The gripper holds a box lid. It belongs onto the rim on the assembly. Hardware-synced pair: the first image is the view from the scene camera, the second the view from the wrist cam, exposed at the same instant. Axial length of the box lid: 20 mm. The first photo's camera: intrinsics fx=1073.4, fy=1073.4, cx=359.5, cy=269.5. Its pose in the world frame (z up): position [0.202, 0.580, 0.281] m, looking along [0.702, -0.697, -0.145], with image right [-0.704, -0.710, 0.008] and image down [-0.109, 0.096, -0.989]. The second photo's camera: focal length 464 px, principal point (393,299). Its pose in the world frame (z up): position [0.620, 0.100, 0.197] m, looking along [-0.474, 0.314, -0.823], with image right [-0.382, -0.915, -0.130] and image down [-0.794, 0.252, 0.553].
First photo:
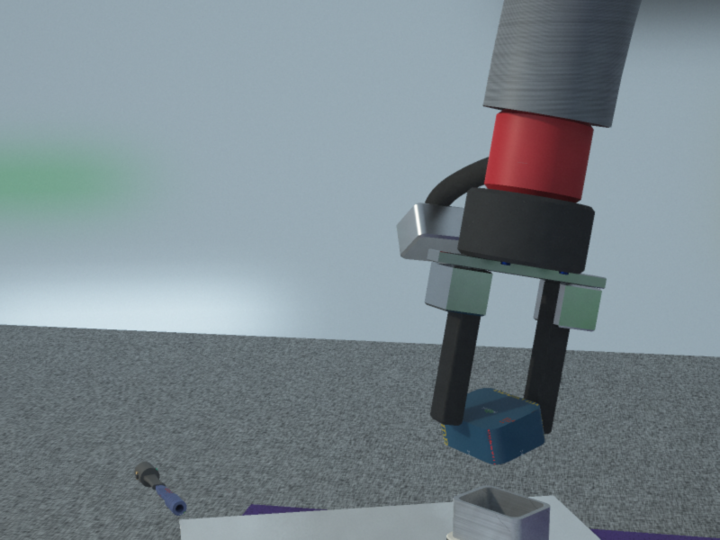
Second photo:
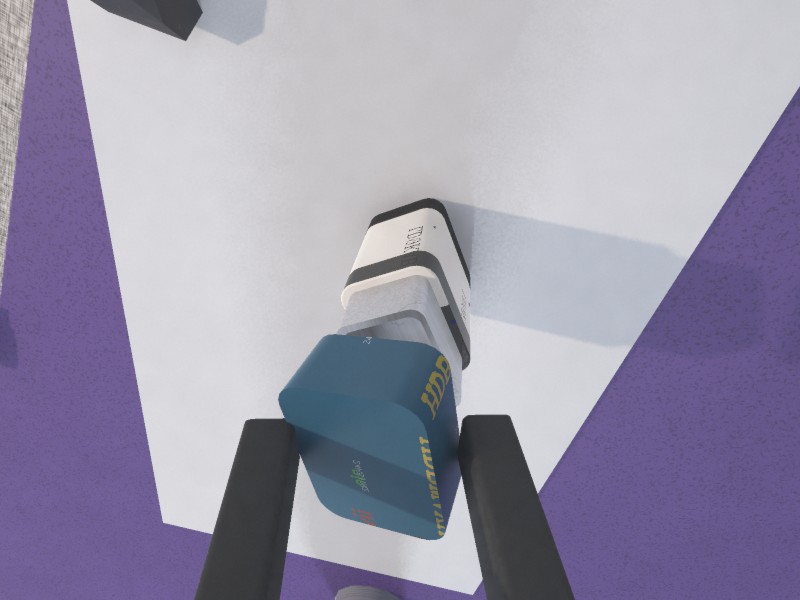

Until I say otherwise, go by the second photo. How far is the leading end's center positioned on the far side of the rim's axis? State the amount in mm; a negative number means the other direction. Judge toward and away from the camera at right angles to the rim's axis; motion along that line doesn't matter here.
-12
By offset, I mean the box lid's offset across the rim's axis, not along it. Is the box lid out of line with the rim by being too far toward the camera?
Yes
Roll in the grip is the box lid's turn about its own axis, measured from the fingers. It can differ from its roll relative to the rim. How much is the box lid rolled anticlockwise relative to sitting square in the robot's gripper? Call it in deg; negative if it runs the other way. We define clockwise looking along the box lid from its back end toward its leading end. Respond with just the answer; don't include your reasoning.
12
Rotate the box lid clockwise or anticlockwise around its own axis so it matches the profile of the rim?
anticlockwise
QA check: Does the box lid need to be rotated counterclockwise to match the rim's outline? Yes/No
Yes
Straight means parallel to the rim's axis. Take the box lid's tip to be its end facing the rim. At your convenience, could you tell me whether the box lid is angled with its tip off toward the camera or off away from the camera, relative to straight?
Toward
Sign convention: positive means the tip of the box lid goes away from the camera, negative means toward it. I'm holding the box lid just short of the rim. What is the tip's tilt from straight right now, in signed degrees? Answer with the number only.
-3
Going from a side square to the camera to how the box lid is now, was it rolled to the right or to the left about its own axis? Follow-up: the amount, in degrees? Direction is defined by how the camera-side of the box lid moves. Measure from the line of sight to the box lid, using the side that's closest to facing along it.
left, 27°
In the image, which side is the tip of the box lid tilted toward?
Right
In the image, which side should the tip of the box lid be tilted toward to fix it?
Left
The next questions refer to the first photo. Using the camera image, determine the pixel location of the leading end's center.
(493,441)
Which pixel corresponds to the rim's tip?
(501,501)
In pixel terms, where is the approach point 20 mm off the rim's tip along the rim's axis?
(502,464)
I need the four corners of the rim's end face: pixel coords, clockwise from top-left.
(449,498), (486,484), (553,505), (517,520)
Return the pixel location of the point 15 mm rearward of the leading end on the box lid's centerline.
(489,415)
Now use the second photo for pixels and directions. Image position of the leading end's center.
(392,409)
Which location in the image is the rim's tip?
(400,369)
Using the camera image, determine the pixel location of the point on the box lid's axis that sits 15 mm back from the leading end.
(371,453)
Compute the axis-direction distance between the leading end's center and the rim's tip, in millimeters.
28 mm
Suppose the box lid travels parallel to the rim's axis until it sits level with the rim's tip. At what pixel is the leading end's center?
(404,342)
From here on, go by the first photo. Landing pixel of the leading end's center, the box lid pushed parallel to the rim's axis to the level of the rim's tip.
(492,493)
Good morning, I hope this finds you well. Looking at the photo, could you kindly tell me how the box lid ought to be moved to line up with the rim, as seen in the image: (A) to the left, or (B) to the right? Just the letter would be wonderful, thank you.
B
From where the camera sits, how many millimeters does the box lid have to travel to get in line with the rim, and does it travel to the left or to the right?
5 mm, to the right
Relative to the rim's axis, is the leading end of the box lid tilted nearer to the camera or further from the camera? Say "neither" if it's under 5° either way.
further
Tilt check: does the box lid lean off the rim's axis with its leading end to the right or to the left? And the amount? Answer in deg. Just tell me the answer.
right, 10°
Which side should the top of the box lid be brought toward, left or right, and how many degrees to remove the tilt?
Right, 10°
